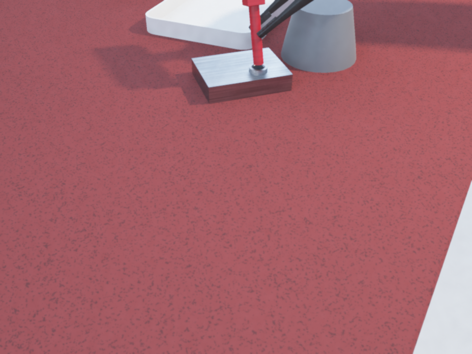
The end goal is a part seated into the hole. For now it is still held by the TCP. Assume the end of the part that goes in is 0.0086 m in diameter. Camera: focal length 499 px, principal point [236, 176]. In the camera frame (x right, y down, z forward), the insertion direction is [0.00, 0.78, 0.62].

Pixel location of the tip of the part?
[258, 63]
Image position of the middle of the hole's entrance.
[258, 66]
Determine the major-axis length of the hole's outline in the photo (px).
12
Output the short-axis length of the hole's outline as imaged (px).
5
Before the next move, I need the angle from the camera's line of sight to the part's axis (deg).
77
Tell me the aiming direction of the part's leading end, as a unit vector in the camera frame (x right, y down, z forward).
[0.10, 0.90, 0.43]
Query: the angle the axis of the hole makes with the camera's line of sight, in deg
64
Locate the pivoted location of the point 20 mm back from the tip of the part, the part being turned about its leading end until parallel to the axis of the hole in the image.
[259, 40]
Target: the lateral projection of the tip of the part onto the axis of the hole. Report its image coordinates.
[258, 63]
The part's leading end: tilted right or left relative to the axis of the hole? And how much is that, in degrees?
7 degrees right
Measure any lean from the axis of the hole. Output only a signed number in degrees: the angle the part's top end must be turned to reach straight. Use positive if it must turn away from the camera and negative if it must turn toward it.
-13
